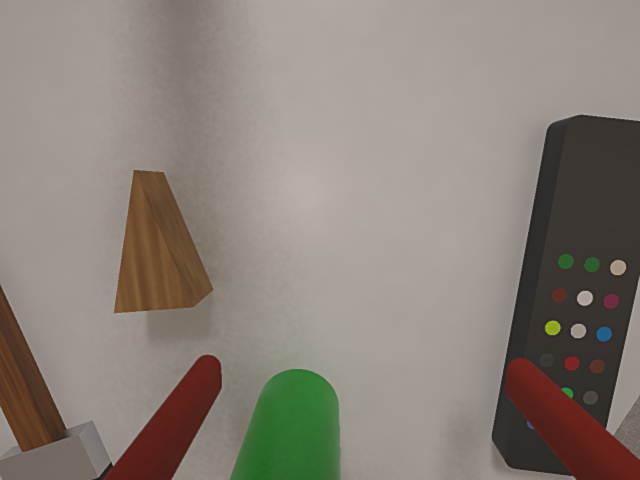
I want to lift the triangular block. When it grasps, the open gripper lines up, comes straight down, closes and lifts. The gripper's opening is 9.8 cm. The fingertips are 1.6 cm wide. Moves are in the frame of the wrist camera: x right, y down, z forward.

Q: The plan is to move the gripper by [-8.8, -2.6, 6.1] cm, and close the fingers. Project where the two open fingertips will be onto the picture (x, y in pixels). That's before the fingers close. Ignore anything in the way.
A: [71, 282] and [269, 284]

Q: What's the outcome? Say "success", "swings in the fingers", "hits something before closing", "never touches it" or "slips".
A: success
